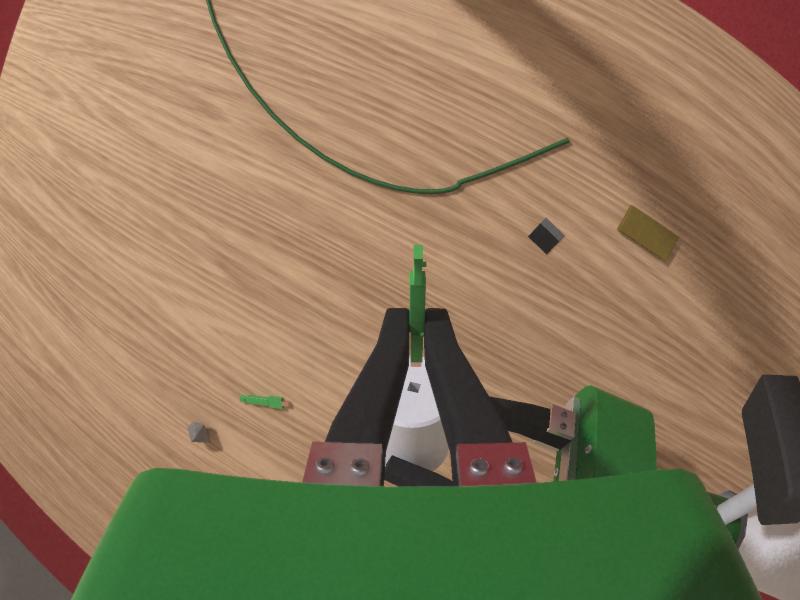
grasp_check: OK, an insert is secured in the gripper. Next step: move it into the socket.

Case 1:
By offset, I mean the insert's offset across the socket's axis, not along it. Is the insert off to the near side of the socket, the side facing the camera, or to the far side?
far
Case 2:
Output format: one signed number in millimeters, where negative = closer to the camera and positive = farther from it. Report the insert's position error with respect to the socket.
2.0
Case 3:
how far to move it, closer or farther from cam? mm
closer, 2.0 mm
